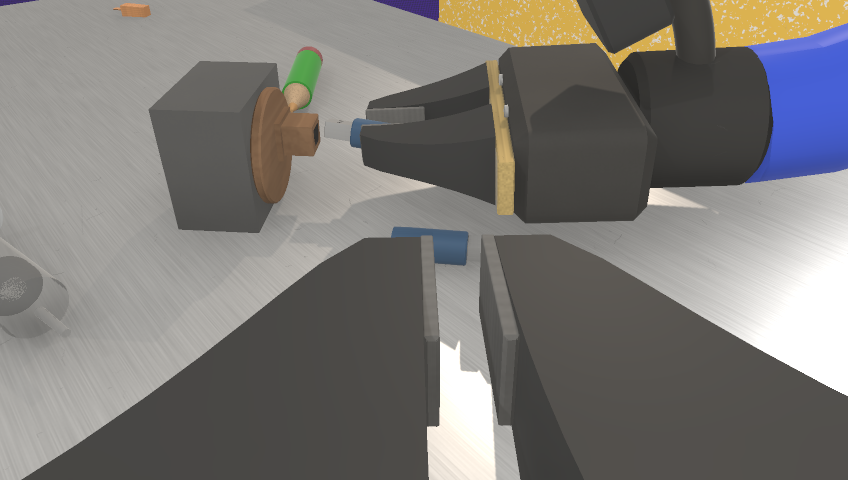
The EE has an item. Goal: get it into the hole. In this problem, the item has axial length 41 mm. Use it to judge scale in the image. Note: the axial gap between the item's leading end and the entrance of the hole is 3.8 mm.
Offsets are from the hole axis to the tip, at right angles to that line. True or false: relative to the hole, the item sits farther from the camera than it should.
True
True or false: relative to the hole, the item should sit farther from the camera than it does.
False
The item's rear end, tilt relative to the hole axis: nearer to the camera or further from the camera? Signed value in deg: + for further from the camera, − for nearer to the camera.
-2
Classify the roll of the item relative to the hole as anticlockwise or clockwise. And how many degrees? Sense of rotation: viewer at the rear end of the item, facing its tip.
14 degrees clockwise
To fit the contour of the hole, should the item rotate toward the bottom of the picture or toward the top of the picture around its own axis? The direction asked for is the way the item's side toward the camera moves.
Down
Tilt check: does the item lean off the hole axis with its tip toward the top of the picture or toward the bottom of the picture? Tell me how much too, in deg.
7 degrees up
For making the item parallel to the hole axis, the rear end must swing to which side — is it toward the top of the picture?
Yes
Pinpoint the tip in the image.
(326, 127)
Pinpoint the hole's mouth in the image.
(316, 134)
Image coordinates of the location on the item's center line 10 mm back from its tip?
(348, 131)
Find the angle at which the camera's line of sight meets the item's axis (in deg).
76
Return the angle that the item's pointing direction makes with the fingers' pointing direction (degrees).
11
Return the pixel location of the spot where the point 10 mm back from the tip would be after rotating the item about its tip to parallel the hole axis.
(349, 128)
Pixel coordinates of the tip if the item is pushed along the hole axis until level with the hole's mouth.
(318, 127)
